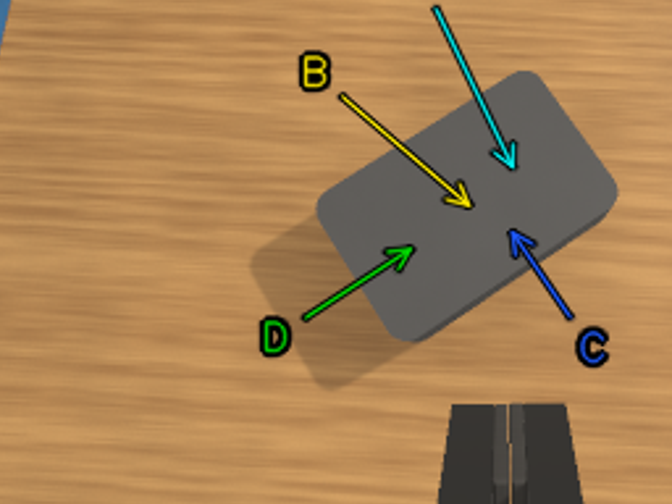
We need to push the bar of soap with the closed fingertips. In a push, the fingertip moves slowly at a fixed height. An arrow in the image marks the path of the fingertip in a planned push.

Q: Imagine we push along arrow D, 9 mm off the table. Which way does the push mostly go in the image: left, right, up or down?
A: right

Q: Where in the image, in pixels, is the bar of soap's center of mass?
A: (469, 207)

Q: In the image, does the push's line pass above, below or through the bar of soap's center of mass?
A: Through it

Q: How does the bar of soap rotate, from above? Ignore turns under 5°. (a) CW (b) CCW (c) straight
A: c
